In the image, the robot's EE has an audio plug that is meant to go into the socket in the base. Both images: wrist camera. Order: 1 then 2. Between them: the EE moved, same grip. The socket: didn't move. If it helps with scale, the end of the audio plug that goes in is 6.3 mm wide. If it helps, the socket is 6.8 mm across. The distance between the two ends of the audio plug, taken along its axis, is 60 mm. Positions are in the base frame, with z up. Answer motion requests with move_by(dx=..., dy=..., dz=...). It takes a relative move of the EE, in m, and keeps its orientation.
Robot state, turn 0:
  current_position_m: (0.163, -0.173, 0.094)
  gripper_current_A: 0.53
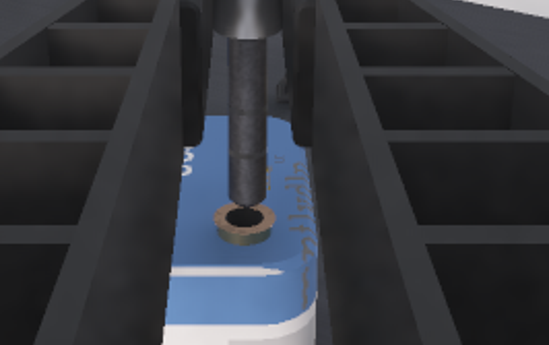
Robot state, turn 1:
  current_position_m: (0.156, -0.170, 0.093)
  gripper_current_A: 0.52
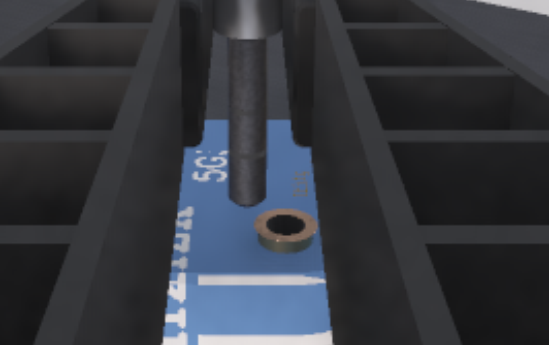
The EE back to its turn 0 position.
move_by(dx=0.007, dy=-0.003, dz=0.001)

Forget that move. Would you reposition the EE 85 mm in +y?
move_by(dx=0.000, dy=0.085, dz=0.000)
